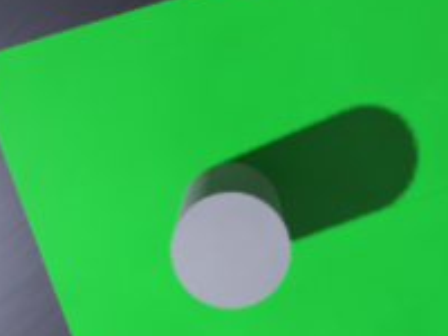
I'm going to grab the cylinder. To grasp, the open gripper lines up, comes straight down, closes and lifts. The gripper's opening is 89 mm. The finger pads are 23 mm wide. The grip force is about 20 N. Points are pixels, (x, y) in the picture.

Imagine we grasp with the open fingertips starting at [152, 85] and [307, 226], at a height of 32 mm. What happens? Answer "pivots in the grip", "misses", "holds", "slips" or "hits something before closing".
slips
